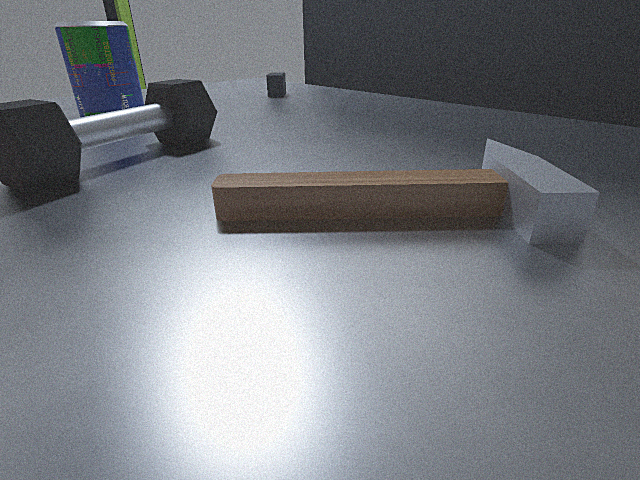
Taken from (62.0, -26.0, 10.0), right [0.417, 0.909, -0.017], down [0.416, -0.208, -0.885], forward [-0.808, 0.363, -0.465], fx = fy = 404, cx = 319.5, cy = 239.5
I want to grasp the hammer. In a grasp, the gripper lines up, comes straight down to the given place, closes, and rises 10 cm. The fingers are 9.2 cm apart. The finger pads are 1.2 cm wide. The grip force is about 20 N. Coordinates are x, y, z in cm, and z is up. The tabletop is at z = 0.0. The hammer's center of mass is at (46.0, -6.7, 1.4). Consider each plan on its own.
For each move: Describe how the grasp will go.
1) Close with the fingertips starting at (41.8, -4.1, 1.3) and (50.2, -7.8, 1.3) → A finger hits the hammer on the way in.
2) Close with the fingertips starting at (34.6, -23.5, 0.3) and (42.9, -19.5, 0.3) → It slips out as the fingers close.
